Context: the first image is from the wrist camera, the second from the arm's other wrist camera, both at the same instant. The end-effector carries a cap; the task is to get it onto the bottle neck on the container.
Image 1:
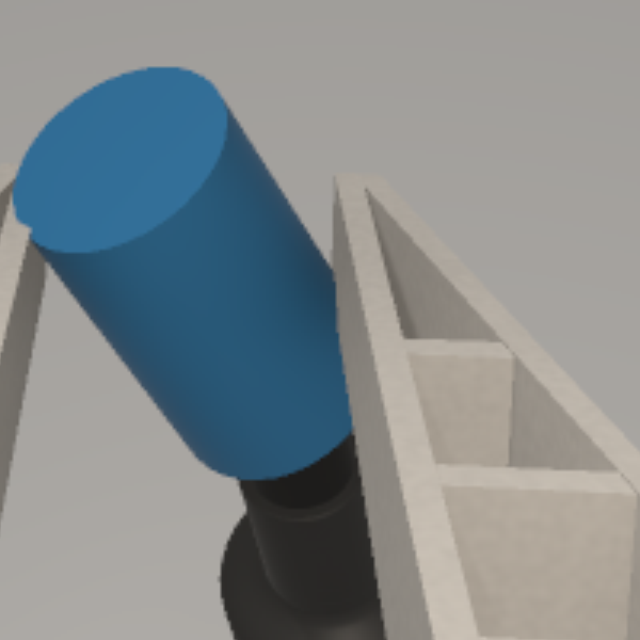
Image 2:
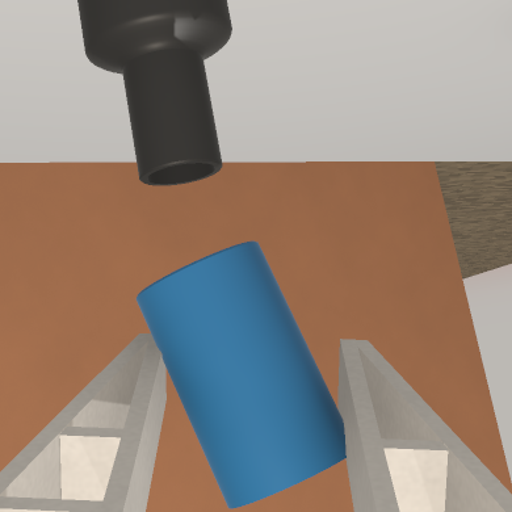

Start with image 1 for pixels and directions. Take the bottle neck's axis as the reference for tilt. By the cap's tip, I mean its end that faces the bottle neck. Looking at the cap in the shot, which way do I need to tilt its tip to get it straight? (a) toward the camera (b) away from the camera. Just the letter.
b
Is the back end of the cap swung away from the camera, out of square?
Yes
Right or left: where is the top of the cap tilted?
left
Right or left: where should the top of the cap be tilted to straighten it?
right
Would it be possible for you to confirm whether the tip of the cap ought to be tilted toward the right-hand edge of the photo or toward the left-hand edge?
It ought to be tilted toward the left-hand edge.
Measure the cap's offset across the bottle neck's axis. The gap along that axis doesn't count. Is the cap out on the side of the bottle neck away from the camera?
No
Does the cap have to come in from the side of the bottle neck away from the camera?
No
